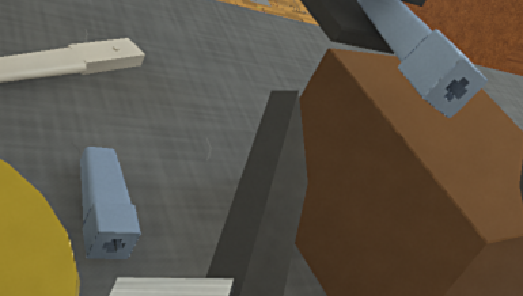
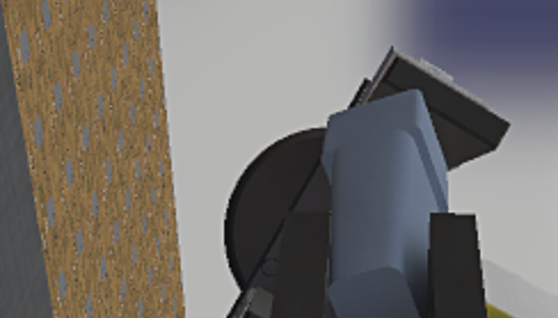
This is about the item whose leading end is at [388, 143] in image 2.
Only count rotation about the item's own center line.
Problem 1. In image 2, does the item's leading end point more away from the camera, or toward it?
Away
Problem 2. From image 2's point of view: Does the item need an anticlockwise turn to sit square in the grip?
No
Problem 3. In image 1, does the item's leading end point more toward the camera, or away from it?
Toward
